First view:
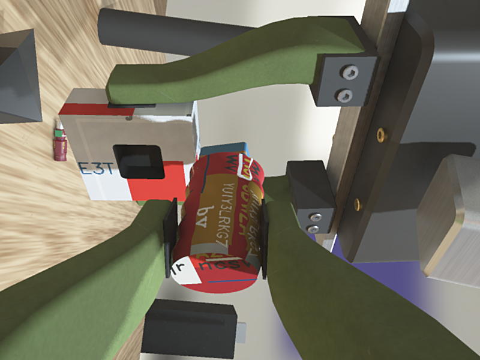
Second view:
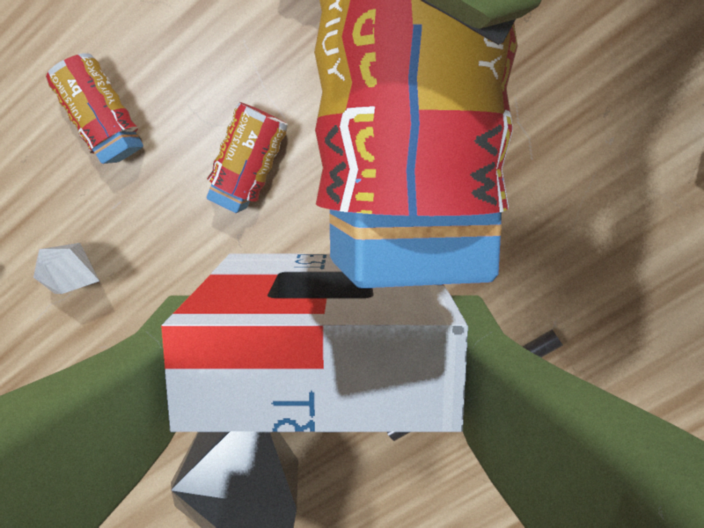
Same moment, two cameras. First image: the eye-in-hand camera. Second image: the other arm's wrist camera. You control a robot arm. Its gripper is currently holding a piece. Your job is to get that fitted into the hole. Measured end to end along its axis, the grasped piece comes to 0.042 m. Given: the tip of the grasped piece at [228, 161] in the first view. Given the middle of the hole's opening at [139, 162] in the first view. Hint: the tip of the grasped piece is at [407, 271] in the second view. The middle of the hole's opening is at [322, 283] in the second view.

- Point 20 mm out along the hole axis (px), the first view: [128, 203]
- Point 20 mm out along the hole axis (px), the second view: [320, 164]
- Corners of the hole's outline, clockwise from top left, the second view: [279, 271], [370, 271], [374, 298], [265, 298]
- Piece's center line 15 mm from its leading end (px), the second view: [410, 130]
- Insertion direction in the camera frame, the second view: [0.00, 0.97, 0.24]
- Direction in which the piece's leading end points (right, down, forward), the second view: [0.00, 0.98, 0.19]
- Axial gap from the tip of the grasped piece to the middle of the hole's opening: 10.7 mm
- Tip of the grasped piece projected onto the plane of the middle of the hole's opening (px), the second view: [405, 361]
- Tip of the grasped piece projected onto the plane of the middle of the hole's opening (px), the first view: [229, 140]
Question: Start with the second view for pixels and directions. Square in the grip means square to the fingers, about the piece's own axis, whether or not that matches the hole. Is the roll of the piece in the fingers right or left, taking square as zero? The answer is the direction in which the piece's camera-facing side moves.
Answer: Right
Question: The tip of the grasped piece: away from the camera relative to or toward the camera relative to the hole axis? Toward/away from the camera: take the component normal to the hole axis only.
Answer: Toward
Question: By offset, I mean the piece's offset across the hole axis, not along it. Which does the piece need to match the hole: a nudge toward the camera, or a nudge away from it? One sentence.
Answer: It needs a nudge away from the camera.
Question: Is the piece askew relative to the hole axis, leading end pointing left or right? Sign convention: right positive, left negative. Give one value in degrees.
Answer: 0
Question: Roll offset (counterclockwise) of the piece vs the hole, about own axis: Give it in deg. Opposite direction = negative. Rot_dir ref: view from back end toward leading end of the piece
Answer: +12
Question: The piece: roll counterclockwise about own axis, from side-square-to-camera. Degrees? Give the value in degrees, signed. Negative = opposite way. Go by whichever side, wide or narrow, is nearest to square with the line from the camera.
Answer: +18
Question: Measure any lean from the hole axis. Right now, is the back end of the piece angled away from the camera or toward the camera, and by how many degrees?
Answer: Away from the camera, 3 degrees
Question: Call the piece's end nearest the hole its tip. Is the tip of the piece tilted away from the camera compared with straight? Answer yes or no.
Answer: no
